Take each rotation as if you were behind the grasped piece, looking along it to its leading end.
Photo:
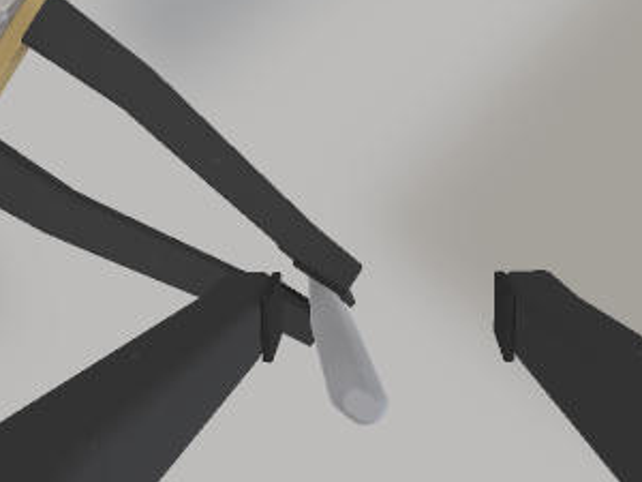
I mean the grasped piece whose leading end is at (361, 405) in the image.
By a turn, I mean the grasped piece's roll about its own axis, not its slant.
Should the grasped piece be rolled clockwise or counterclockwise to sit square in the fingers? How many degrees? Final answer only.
7 degrees clockwise
